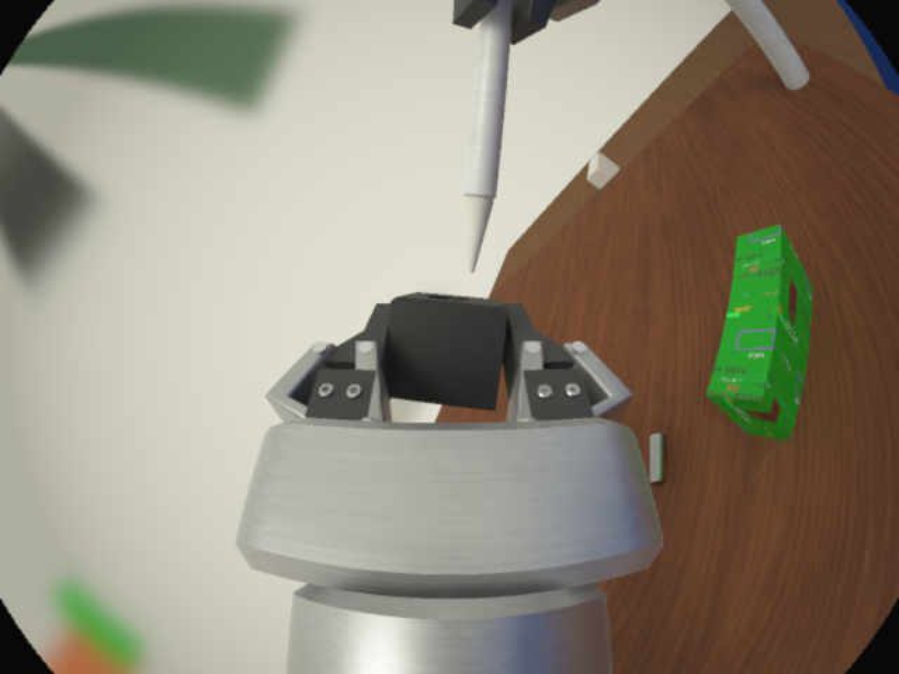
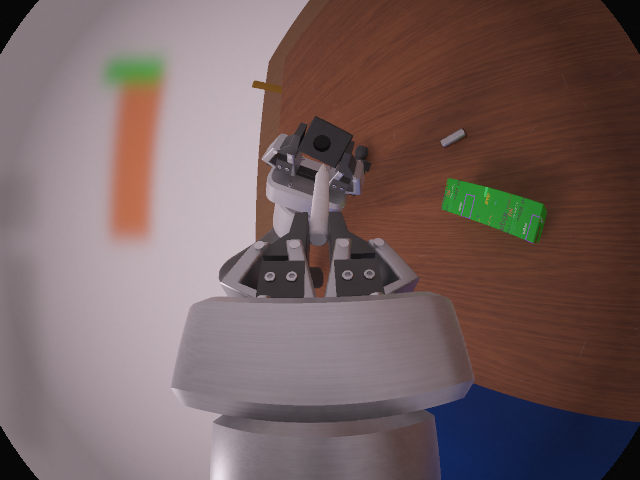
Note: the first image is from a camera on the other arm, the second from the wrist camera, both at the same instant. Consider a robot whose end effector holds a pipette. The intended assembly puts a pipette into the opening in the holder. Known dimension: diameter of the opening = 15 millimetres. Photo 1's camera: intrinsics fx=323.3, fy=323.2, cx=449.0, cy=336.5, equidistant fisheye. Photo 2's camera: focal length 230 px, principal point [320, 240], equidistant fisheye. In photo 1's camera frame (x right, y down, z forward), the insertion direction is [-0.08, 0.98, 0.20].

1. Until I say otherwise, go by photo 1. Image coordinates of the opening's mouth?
[447, 298]
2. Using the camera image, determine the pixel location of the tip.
[471, 272]
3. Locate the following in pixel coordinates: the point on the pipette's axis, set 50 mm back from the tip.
[487, 114]
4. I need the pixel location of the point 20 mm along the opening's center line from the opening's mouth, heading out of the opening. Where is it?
[451, 242]
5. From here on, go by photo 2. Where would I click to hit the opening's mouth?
[322, 143]
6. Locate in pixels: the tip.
[323, 164]
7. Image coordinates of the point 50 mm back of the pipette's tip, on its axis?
[321, 192]
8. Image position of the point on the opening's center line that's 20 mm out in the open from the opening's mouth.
[322, 146]
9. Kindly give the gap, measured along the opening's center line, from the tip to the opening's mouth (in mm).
9.6 mm
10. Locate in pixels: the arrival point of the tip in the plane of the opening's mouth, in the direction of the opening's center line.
[323, 162]
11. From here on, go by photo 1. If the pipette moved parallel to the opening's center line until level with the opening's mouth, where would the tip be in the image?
[468, 303]
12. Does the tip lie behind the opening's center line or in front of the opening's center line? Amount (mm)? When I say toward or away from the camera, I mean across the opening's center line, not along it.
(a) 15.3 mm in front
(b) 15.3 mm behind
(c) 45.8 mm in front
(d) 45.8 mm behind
a
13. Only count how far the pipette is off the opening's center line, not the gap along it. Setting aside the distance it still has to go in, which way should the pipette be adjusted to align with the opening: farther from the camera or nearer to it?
Farther
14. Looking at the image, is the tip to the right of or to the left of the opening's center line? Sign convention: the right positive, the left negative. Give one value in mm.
7.1
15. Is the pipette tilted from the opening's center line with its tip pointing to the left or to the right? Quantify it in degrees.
Left, 1°
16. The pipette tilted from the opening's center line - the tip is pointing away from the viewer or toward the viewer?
Away
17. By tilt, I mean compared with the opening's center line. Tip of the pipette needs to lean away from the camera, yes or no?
No
